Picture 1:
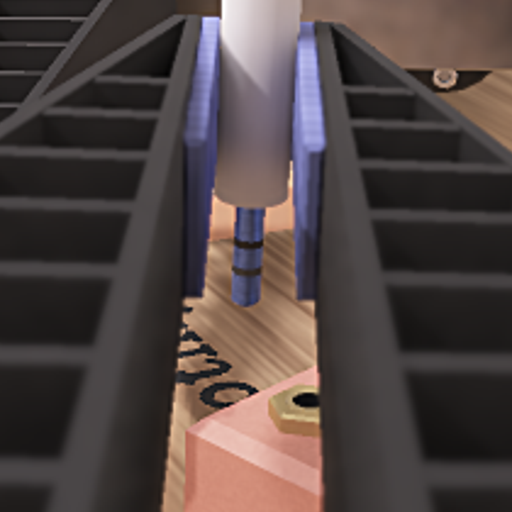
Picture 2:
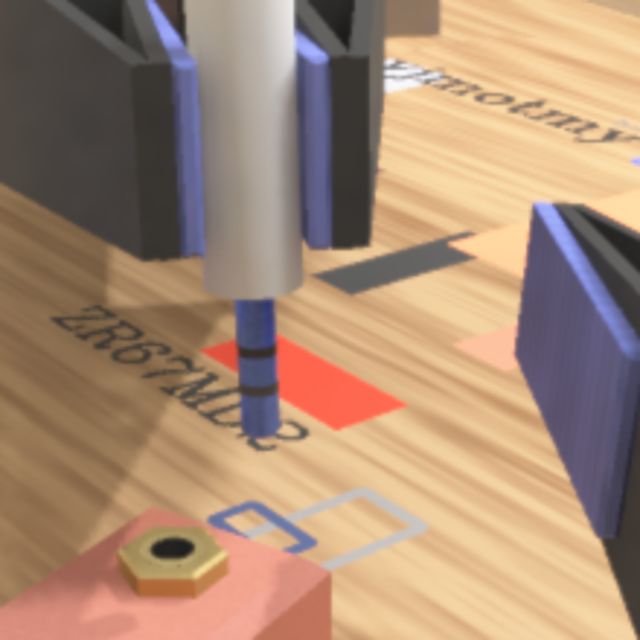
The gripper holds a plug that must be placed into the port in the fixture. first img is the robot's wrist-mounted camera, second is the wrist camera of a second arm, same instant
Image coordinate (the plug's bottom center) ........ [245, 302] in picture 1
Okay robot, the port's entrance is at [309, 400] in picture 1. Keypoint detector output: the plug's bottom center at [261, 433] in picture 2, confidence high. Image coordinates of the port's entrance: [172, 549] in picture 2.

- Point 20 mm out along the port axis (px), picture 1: [316, 247]
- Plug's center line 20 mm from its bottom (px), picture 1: [253, 145]
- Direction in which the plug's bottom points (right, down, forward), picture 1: [-0.10, 0.92, 0.39]
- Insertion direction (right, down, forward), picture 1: [-0.07, 0.94, 0.34]
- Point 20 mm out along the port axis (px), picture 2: [163, 350]
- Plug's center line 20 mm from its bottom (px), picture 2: [250, 214]
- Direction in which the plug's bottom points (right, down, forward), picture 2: [0.02, 0.91, 0.41]
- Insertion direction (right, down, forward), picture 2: [-0.02, 0.89, 0.46]
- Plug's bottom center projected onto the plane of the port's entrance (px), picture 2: [263, 550]
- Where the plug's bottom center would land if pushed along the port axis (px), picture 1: [242, 392]
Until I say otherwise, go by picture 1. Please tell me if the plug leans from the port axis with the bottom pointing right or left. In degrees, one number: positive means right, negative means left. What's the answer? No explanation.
-1
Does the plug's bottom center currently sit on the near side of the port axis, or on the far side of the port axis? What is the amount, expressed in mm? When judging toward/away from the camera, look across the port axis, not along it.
1.6 mm to the far side
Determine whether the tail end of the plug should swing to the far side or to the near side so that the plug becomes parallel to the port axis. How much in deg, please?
4° to the far side
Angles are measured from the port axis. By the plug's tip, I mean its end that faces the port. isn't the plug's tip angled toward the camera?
no
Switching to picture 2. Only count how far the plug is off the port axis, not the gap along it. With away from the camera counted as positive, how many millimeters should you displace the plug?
0.9 mm
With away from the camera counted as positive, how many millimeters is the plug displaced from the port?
-0.9 mm
